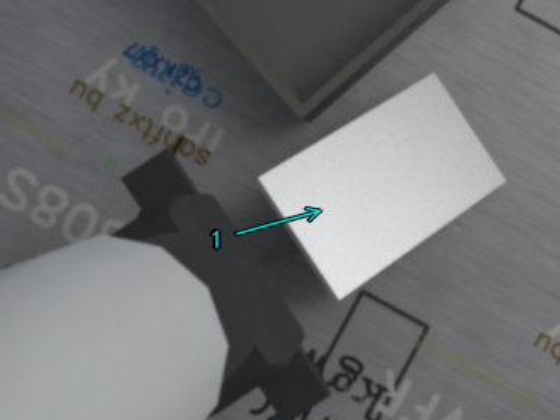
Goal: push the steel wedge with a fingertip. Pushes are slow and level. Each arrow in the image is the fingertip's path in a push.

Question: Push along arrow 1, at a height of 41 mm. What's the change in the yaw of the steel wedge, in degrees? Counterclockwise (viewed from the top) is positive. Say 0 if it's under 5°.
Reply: 0
